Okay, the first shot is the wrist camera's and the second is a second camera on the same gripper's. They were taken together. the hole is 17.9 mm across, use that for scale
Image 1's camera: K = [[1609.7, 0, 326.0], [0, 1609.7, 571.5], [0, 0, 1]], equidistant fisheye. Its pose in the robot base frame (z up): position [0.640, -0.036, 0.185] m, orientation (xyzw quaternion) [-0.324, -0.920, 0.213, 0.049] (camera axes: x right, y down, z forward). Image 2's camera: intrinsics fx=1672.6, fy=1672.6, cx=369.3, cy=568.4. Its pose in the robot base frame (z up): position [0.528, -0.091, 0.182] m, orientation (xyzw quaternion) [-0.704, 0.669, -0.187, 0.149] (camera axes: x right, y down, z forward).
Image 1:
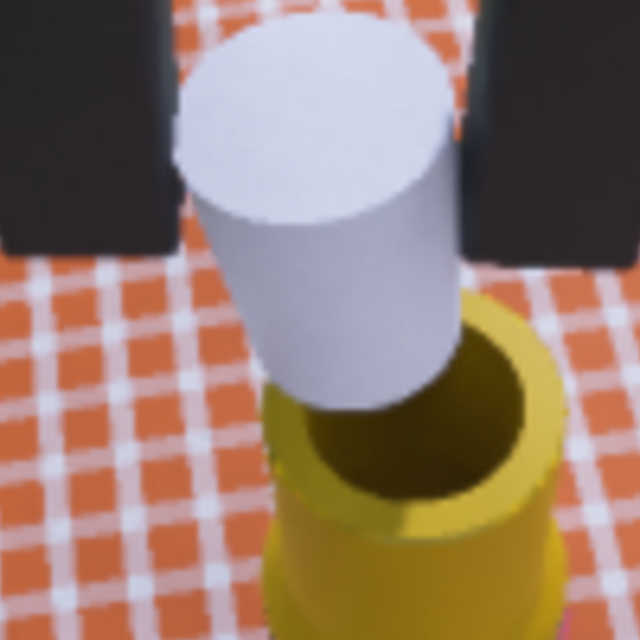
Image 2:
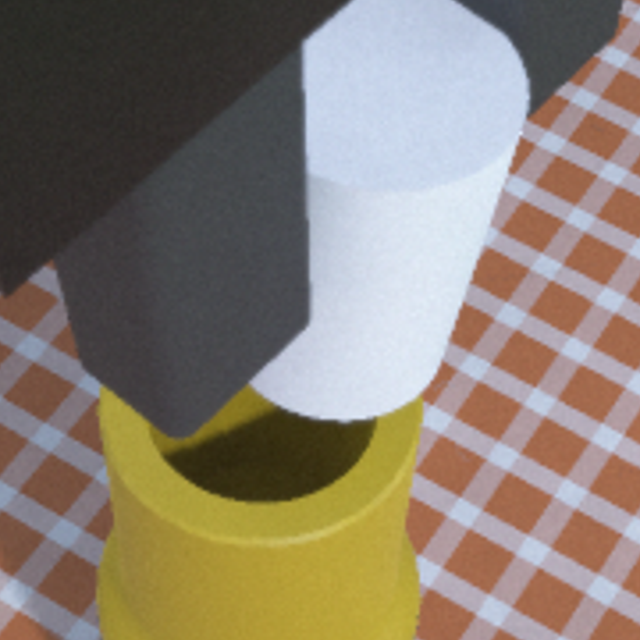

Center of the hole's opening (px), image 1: [414, 404]
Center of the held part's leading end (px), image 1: [355, 320]
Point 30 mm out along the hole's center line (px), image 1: [412, 164]
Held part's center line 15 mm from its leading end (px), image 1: [329, 198]
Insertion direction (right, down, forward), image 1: [0.05, 0.42, 0.90]
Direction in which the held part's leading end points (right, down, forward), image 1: [0.14, 0.43, 0.89]
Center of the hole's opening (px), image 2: [261, 401]
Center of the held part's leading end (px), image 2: [333, 329]
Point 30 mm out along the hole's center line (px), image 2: [264, 128]
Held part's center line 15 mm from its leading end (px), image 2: [358, 183]
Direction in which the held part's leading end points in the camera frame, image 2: [-0.13, 0.51, 0.85]
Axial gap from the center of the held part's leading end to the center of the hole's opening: 8 mm
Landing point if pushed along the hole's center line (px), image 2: [329, 388]
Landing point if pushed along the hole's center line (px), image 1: [358, 373]

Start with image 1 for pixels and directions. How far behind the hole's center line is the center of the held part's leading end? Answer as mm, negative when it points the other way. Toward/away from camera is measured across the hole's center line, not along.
+3

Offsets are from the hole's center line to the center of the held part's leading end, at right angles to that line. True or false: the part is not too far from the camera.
False

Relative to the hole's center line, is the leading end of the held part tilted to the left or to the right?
Right

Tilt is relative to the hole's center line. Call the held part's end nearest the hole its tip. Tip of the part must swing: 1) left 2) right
1

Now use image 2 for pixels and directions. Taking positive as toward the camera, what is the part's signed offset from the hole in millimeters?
-1 mm
